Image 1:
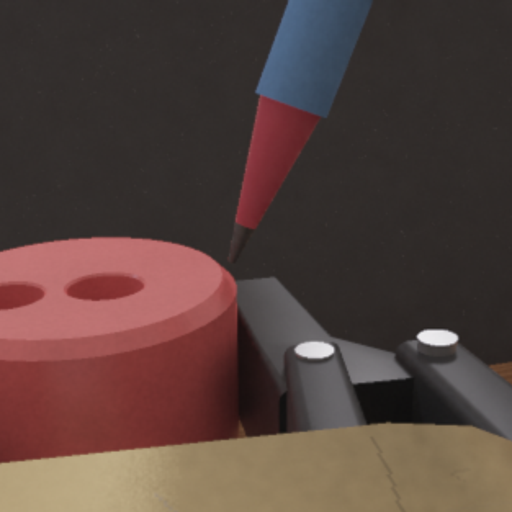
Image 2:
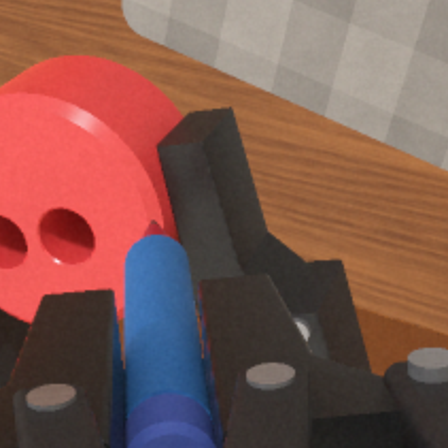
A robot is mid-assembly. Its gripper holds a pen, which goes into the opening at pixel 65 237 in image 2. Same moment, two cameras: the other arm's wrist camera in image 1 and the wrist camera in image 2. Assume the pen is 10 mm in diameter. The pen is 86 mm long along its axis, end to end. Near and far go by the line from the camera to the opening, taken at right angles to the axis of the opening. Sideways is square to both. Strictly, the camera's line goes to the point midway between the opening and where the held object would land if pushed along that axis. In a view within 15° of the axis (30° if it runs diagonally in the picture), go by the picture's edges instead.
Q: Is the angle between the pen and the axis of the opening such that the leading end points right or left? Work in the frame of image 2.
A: left

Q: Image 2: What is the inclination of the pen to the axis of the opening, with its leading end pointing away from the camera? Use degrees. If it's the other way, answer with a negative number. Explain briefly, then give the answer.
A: Leading end at (153, 222)
50 mm back along its center line: (161, 334)
If it were straight, that would be at (27, 367)
The difference has a component of 97.5 px toward the camera
At about 5.8 px/mm, that's 97.5 / 5.8 = 16.8 mm
Its tail end leans asin(16.8 / 50) = 20° that way, so its leading end points away from the camera
=> +20

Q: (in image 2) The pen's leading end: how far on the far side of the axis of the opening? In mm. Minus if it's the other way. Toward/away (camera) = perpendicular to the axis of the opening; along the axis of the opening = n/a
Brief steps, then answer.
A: Image 2: leading end at (153, 222), opening at (65, 237)
Image 1: leading end at (231, 262), opening at (104, 285)
Let g be the gap along the axis, d the offset away from image 2's camera, and s the offset to the right in image 2
s ≈ 9.3 mm
In image 2 it looks -12.6 mm out along the axis: 0.58 g + 0.82 d - 0.03 s = -12.6
In image 1 it looks 1.7 mm out along the axis: 0.94 g - 0.2 d - 0.26 s = 1.7
Solving: g = 1.0 mm, d = -15.8 mm
=> -15.8
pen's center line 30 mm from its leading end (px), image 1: (313, 47)
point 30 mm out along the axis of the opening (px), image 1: (84, 58)
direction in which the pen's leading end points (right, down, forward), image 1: [-0.32, 0.88, 0.35]
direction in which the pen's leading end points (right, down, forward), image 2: [-0.08, -0.42, 0.90]
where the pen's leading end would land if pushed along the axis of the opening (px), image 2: (155, 220)
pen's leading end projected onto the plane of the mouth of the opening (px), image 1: (231, 269)
